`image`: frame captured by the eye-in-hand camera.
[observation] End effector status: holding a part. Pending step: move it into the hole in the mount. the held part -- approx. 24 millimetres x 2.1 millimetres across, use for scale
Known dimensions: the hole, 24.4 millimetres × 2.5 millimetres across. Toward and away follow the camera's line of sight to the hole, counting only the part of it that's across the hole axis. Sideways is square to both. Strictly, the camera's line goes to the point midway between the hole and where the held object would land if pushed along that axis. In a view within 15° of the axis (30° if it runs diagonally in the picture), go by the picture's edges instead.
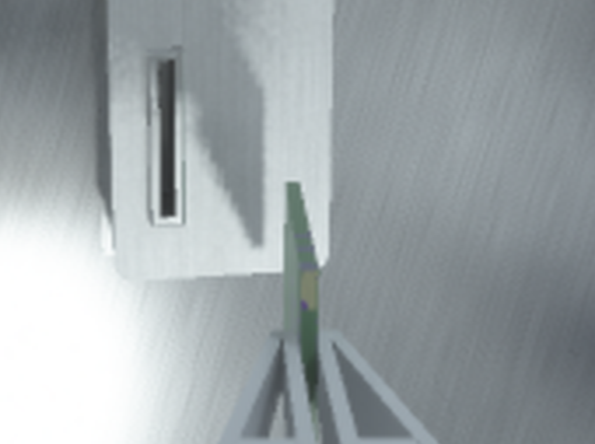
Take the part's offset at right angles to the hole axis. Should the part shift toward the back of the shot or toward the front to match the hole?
Toward the front
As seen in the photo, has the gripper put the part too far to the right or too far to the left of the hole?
It has put it too far to the right.
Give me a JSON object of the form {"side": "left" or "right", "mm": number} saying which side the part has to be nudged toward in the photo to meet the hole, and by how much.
{"side": "left", "mm": 8.8}
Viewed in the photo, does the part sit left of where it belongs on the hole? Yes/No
No
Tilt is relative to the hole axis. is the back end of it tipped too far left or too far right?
left
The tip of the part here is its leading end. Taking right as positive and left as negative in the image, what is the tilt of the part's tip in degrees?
8.0°
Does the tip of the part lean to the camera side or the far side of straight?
It leans to the far side, by 3.9°.
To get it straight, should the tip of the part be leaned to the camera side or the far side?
Lean it 3.9° to the camera side.
